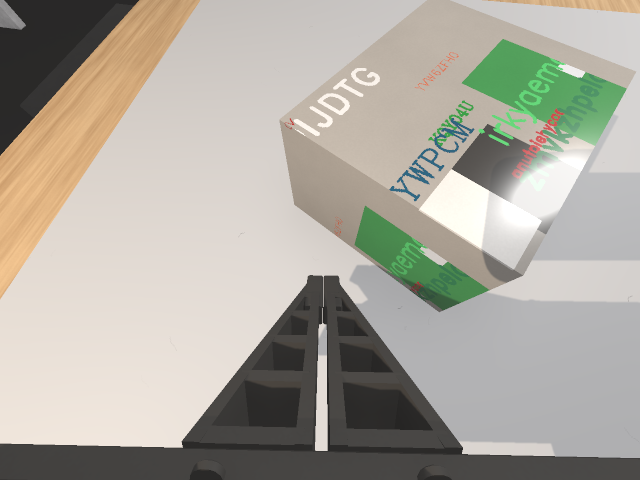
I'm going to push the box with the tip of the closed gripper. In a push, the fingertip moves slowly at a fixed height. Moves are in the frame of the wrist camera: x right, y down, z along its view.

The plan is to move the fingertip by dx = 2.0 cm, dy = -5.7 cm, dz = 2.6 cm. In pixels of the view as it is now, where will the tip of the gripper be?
[358, 172]

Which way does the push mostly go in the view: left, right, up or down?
up

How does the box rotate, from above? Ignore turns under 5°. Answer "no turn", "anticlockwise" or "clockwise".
clockwise
